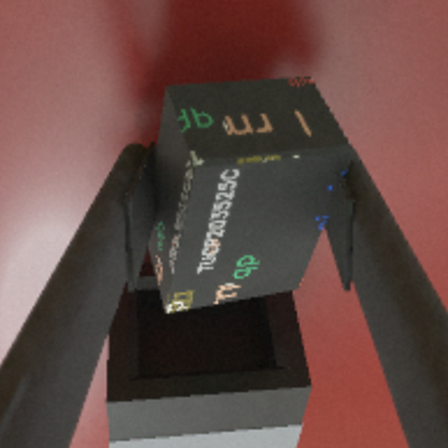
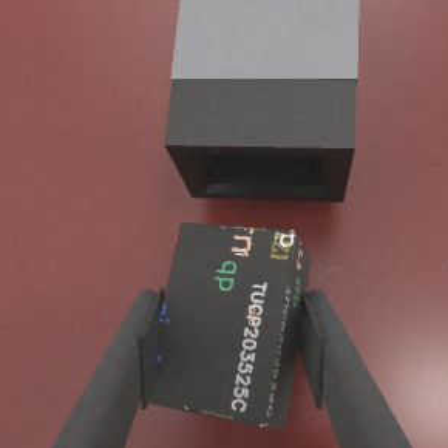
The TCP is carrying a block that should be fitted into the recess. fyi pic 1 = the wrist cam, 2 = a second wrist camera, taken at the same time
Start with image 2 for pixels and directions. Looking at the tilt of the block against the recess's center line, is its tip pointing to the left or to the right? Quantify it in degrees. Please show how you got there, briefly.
Tip at x=248, y=238
30 mm back along its center line: x=216, y=413
If it were straight, that would be at x=235, y=416
The difference has a component of 19.6 px to the left
At about 6.17 px/mm, that's 19.6 / 6.17 = 3.2 mm
Its tail end leans asin(3.2 / 30) = 6° that way, so its tip points to the right
=> 6 degrees right

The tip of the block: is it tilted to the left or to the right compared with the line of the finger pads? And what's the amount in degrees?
10 degrees right

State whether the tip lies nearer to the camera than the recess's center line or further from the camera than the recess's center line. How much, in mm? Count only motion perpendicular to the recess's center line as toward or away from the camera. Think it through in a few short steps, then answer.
Image 2: tip at x=248, y=238, recess at x=262, y=176
Image 1: tip at x=219, y=262, recess at x=204, y=321
Let g be the gap along the axis, d the offset away from image 2's camera, and s the offset to the right in image 2
s ≈ -1.7 mm
In image 2 it looks 11.0 mm out along the axis: 0.92 g + 0.38 d = 11.0
In image 1 it looks 8.5 mm out along the axis: 0.53 g + 0.85 d - 0.04 s = 8.5
Solving: g = 10.6 mm, d = 3.3 mm
=> 3.3 mm further

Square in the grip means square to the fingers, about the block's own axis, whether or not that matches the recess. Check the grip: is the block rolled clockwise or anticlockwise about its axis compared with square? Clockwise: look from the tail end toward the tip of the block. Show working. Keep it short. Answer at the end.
Across its tip, its midline runs from x=199, y=234 to x=301, y=243
Square in the fingers, that would run from x=195, y=229 to x=301, y=248
So it's rolled about 18° anticlockwise
=> anticlockwise

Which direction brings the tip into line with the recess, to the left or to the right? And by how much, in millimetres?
1.7 mm right

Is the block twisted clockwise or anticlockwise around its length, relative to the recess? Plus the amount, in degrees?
11 degrees anticlockwise
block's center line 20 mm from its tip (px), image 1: x=244, y=171
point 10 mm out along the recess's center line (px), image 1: x=207, y=283
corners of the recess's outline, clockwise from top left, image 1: x=137, y=284, x=263, y=277, x=277, y=360, x=137, y=370
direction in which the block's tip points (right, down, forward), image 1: [-0.18, 0.76, 0.63]
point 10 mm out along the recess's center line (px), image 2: x=258, y=231
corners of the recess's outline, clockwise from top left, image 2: x=196, y=157, x=324, y=160, x=321, y=193, x=210, y=190
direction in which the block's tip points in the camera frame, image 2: [0.18, -0.95, 0.26]
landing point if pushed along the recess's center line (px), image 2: x=252, y=183
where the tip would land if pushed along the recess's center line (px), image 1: x=215, y=302

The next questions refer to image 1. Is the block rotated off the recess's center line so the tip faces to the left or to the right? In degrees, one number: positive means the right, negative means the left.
-6

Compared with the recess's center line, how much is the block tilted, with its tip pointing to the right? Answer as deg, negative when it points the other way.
-6
